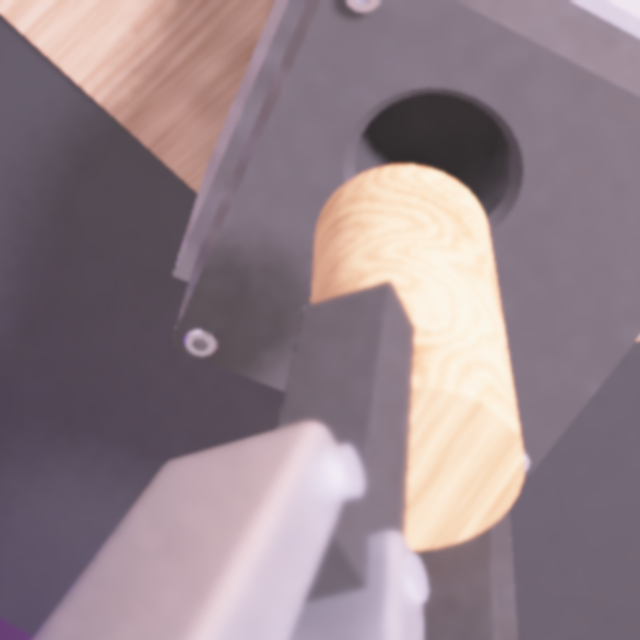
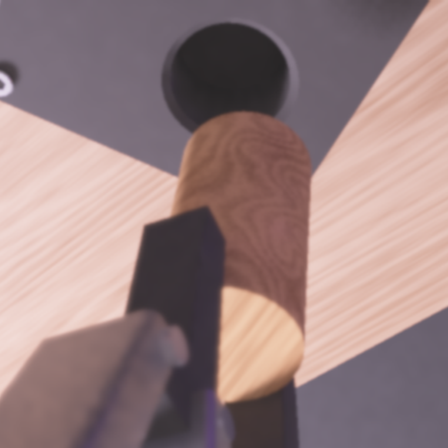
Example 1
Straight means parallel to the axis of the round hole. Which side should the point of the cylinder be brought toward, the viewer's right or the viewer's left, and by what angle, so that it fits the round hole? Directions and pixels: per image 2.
The viewer's left, 4°

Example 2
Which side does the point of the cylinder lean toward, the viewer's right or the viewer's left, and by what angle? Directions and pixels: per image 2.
The viewer's right, 4°

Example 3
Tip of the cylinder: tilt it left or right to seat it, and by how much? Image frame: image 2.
Left by 4°

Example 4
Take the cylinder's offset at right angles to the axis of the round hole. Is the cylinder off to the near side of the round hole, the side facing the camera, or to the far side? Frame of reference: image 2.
far

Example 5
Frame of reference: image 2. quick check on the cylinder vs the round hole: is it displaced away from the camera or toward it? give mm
away from the camera, 4.2 mm

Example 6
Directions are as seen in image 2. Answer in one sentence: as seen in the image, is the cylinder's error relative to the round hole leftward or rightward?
Its error is rightward.

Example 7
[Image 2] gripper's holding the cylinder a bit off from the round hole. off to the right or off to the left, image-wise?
to the right

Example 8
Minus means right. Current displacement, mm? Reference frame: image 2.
-4.7 mm

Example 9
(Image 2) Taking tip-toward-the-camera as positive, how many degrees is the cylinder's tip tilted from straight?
2 degrees
